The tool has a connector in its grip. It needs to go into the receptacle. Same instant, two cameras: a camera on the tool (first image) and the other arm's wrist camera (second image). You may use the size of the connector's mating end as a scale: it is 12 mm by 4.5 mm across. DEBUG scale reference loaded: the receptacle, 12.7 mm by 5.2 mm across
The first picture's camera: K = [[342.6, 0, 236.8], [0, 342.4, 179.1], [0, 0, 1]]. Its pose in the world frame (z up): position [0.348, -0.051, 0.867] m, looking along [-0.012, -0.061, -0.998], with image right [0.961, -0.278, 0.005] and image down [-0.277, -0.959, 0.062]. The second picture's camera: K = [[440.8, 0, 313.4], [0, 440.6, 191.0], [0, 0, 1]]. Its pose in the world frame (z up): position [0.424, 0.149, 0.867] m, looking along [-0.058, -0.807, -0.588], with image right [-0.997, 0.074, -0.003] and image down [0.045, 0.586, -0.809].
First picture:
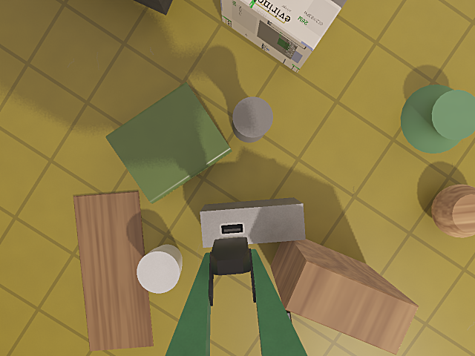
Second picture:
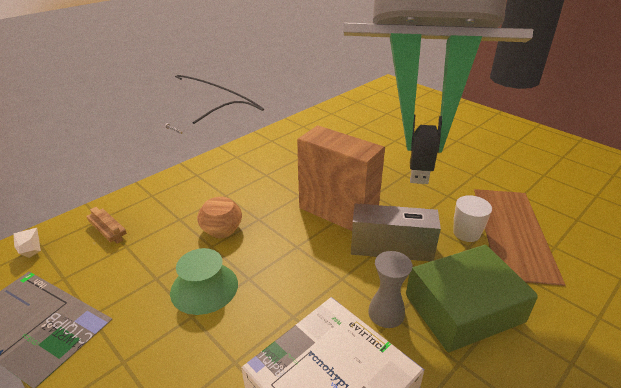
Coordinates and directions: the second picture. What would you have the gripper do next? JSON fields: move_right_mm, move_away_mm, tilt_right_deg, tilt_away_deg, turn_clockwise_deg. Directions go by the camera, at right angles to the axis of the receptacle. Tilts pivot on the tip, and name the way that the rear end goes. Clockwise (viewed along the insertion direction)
{"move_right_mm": 0.0, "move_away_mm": 0.0, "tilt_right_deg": 0, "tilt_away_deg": 0, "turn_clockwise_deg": 0}

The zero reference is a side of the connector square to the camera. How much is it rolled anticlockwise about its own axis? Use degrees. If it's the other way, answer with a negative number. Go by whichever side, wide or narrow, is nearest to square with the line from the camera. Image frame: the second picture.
8.8
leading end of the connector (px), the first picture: (231, 241)
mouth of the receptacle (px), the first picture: (232, 228)
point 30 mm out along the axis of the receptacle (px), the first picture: (231, 241)
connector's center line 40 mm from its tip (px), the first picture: (230, 265)
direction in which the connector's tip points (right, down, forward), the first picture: [0.00, -0.06, 1.00]
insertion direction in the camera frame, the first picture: [-0.01, -0.06, 1.00]
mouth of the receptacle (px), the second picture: (413, 216)
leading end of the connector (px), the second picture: (419, 181)
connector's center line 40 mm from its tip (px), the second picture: (427, 129)
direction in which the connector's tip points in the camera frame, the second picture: [0.00, 0.81, 0.59]
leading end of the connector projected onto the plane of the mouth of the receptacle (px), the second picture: (413, 216)
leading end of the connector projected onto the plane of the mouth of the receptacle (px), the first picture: (232, 228)
